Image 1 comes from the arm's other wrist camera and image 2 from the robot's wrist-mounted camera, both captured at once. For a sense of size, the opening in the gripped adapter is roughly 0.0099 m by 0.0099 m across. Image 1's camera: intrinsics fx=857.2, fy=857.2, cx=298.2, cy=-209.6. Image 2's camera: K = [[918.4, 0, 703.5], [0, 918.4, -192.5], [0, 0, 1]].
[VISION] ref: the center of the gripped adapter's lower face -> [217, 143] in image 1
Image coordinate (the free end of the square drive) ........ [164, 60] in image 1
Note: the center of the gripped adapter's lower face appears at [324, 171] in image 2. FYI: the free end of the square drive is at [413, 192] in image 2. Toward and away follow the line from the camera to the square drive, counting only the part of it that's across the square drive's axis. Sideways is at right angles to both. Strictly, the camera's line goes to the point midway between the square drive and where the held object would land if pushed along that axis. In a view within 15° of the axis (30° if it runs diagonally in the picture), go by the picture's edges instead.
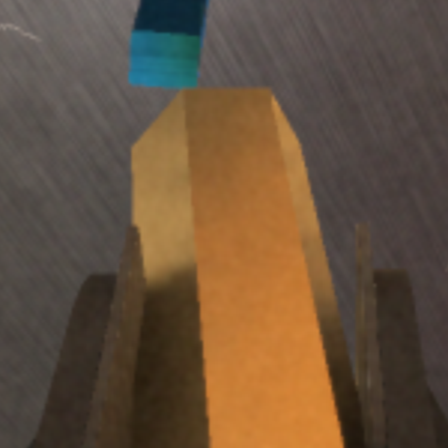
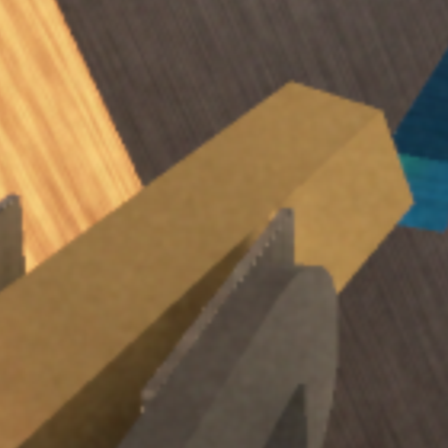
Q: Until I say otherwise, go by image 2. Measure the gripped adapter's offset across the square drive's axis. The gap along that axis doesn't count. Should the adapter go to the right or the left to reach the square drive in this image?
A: The right
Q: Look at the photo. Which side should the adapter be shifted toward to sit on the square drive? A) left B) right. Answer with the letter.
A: B
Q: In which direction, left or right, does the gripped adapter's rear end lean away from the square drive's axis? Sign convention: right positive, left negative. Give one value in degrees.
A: -8.9
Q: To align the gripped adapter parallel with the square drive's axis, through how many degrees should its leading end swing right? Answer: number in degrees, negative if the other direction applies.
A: -8.9
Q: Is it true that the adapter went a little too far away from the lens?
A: No
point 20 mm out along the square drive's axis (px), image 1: [140, 177]
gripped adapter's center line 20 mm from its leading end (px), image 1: [233, 279]
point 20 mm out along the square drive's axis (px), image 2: [353, 305]
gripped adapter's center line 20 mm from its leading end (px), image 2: [201, 286]
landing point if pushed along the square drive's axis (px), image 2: [350, 134]
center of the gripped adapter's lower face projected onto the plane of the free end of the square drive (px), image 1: [222, 100]
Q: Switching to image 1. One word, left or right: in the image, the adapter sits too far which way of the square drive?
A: right
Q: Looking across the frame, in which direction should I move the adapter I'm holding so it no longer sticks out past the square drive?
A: To the left.
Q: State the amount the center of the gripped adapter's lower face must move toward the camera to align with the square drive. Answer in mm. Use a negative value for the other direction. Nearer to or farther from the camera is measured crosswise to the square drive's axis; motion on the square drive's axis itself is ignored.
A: 6
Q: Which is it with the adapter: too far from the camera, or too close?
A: Too far from the camera, 6 mm.
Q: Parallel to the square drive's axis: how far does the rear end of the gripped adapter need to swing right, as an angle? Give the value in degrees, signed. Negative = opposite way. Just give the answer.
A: -9.9
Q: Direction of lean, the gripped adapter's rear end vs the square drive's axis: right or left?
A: right
